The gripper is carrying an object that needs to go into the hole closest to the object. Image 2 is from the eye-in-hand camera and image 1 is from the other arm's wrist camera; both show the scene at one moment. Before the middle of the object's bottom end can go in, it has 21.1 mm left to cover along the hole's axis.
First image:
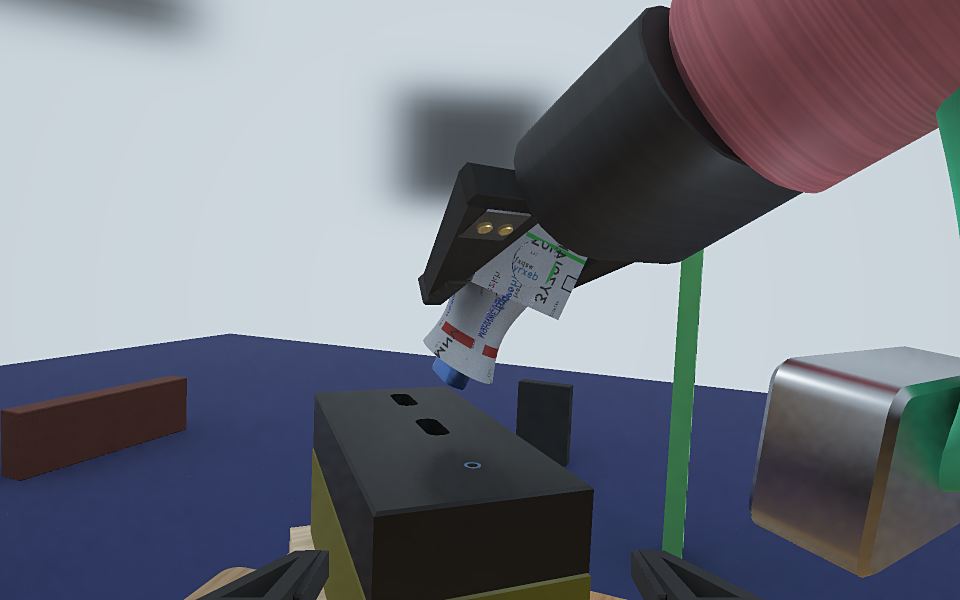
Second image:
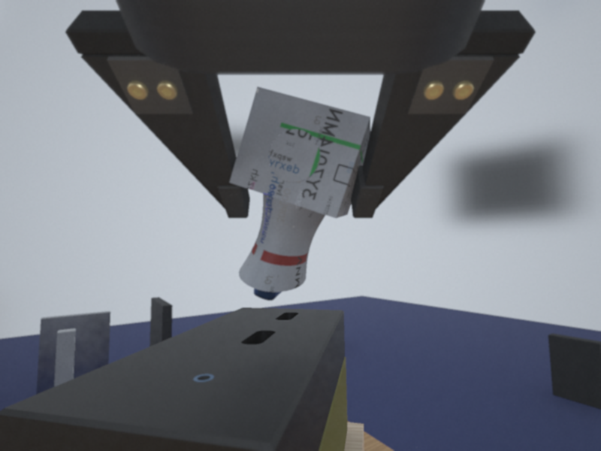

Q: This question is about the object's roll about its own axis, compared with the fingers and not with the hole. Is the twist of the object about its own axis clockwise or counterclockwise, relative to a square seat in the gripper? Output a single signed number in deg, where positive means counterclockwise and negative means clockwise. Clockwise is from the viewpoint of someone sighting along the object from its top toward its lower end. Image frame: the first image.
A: -13
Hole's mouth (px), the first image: x=432, y=426
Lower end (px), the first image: x=447, y=378
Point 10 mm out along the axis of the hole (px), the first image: x=432, y=403
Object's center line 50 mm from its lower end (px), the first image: x=496, y=272
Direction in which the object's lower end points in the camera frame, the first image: [-0.42, 0.91, 0.05]
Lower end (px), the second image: x=269, y=291
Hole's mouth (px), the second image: x=259, y=336
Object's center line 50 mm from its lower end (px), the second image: x=303, y=186
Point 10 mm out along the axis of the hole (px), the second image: x=259, y=314
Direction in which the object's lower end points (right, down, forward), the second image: [-0.31, 0.94, 0.12]
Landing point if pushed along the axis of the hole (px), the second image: x=269, y=338
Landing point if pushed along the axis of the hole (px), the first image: x=445, y=426

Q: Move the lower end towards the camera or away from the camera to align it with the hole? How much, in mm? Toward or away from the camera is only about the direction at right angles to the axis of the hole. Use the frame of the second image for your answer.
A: Away, 3.5 mm

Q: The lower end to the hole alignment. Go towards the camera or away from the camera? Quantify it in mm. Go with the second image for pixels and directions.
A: Away, 3.5 mm
